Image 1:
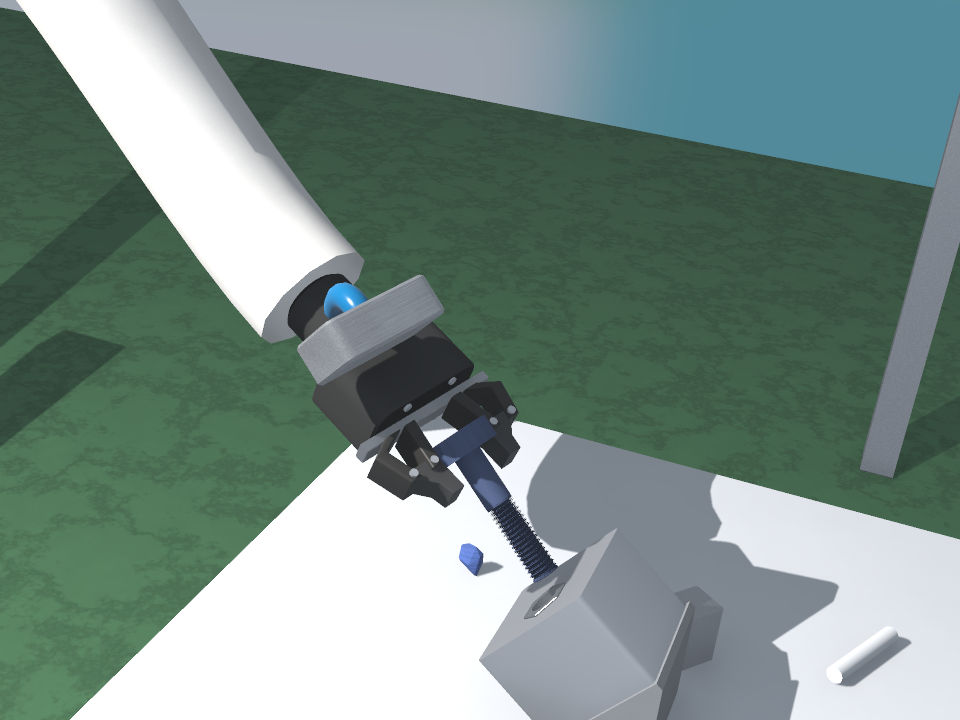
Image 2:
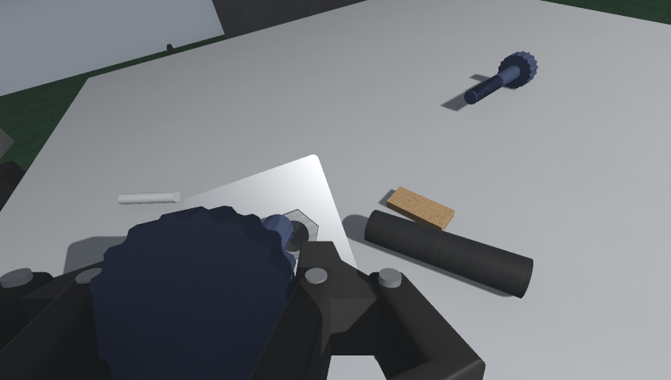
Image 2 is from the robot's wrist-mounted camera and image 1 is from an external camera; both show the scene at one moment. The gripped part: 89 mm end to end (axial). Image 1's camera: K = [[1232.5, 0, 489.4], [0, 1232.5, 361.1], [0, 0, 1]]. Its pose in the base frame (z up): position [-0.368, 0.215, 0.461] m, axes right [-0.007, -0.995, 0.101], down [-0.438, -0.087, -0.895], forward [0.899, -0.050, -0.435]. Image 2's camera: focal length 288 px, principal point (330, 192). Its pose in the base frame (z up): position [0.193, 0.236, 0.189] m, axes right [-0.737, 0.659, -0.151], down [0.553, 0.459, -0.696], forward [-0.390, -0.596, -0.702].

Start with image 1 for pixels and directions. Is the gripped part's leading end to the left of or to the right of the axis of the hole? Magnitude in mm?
Right, 9.6 mm

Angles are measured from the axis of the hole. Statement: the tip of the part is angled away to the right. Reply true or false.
false

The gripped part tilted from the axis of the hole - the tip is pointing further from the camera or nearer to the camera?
Nearer
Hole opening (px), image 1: (544, 599)
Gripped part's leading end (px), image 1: (546, 574)
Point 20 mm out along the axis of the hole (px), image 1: (519, 571)
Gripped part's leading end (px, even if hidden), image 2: (277, 229)
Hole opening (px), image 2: (293, 236)
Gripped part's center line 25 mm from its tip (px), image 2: (266, 240)
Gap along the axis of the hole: 9.2 mm
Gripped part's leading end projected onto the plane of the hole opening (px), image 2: (277, 226)
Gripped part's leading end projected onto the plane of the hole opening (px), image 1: (557, 587)

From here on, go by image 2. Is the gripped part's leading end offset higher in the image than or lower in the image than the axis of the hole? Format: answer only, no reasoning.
Higher

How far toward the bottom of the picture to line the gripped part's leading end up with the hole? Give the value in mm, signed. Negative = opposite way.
5.4

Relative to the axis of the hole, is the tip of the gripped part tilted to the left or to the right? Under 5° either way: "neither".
Right

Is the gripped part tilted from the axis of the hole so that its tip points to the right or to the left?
Right
